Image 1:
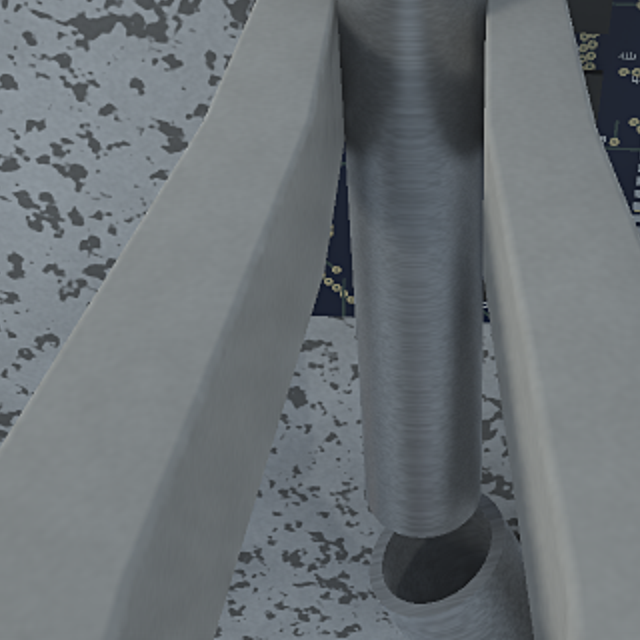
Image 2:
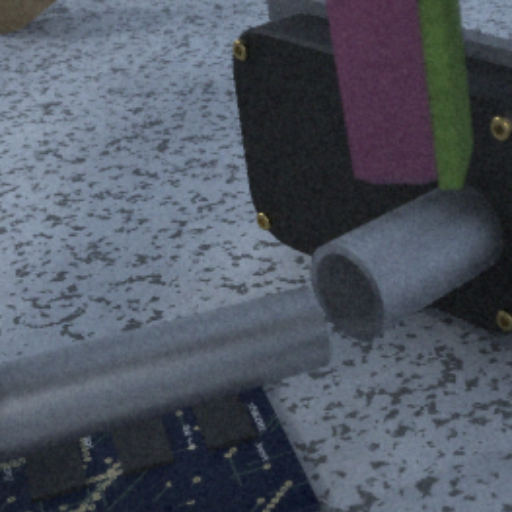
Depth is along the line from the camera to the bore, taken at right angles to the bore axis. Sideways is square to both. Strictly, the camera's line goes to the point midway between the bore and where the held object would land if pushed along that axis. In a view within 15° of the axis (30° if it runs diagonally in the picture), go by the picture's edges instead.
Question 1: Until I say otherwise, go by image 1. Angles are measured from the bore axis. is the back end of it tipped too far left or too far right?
right
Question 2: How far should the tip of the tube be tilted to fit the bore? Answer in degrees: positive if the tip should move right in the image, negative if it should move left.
+20°
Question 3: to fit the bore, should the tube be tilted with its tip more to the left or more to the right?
right
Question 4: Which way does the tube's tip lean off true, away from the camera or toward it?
Away
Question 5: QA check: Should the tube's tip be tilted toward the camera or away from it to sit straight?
The tip should be tilted 11° toward the camera.
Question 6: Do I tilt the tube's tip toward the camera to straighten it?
Yes.
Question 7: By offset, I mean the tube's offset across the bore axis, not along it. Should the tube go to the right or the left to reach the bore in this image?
The left
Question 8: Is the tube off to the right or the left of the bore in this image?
The right
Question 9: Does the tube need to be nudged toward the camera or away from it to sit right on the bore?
Toward it
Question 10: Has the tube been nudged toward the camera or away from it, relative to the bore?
Away from it
